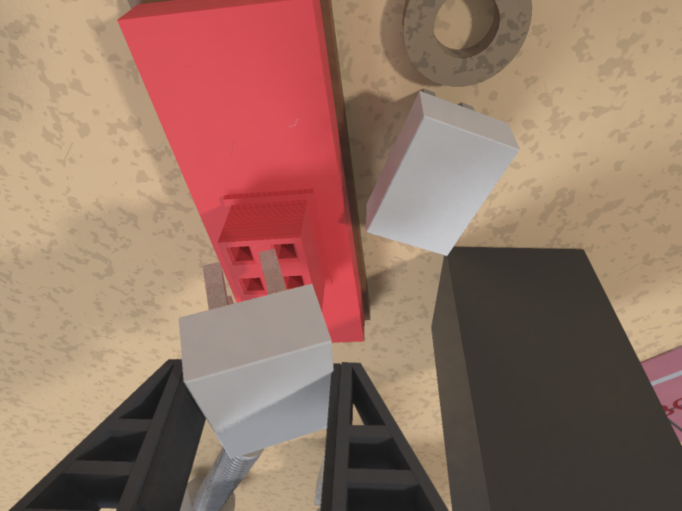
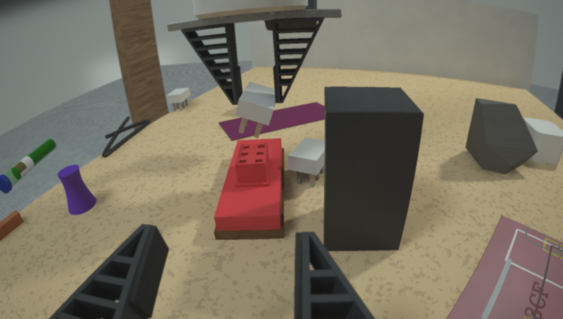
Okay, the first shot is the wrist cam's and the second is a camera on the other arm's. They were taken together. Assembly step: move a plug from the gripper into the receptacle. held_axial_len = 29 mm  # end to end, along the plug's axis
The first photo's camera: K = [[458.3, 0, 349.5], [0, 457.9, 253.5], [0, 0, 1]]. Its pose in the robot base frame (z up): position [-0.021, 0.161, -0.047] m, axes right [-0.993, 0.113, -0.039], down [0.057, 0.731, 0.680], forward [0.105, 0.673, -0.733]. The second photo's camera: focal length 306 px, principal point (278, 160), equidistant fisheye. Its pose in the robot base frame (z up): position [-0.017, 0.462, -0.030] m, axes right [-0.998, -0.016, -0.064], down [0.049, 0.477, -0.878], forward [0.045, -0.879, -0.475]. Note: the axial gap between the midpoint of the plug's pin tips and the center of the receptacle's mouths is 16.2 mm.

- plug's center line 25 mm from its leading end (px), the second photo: (259, 99)

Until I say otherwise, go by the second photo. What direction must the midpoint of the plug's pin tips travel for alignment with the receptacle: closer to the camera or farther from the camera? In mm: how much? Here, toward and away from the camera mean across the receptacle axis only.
closer, 13.6 mm
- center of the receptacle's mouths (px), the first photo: (273, 285)
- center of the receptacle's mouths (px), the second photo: (252, 153)
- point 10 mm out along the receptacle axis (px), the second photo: (250, 141)
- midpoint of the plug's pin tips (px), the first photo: (250, 295)
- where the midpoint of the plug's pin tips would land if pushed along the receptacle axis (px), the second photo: (253, 145)
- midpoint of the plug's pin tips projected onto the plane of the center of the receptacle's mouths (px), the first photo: (262, 249)

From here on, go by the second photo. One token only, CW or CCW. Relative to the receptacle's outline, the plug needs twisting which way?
CCW

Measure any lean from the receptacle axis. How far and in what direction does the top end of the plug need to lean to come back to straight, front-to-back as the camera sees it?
10° away from the camera
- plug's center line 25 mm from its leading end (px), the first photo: (270, 389)
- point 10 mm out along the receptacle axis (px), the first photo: (267, 312)
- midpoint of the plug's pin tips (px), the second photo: (251, 126)

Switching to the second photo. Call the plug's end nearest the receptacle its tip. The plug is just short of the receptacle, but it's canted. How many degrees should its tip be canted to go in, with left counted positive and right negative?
-18°

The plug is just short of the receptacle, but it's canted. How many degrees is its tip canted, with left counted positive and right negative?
+18°

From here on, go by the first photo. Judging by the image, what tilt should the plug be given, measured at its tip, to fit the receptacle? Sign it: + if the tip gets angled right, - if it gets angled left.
21°

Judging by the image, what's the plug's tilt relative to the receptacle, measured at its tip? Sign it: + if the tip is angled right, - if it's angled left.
-21°
